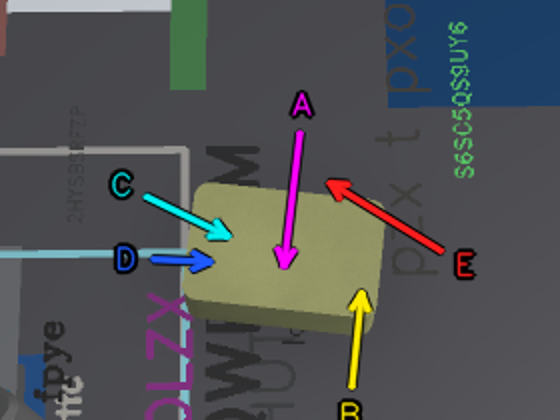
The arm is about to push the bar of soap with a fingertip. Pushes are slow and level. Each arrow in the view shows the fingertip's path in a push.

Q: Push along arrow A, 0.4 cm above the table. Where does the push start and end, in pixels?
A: From [300, 133] to [284, 265]

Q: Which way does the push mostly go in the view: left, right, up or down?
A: down

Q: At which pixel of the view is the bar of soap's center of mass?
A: [284, 259]

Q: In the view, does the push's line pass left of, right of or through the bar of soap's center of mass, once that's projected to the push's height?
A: Through it

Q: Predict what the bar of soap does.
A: It slides along with almost no turn.
